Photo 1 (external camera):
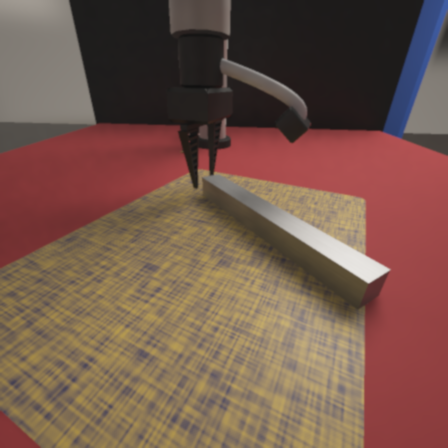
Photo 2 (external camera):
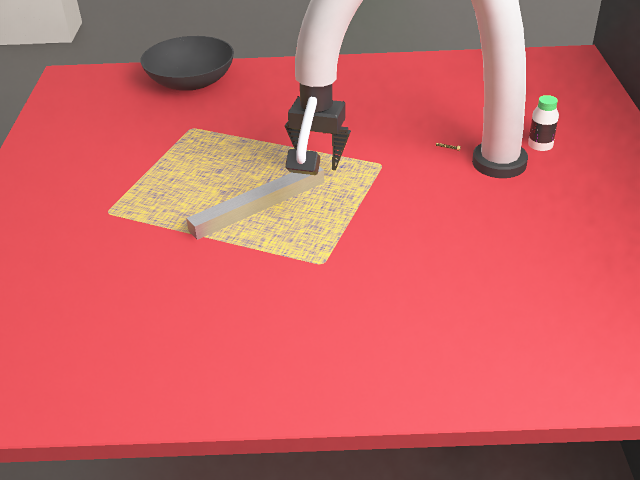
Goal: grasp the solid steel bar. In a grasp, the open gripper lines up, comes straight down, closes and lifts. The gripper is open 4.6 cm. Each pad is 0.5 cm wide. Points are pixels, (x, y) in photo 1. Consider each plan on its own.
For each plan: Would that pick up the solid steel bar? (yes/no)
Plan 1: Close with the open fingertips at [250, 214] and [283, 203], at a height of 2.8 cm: no
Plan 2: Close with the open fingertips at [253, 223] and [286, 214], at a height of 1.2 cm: yes
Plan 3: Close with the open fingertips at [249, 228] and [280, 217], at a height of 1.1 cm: yes
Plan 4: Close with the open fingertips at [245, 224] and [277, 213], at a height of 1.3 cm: yes
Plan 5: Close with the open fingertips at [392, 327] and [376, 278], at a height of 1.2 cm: no
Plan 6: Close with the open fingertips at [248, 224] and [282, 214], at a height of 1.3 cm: yes
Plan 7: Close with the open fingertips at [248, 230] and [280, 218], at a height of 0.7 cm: yes
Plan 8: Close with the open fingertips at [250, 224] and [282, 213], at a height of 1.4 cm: yes
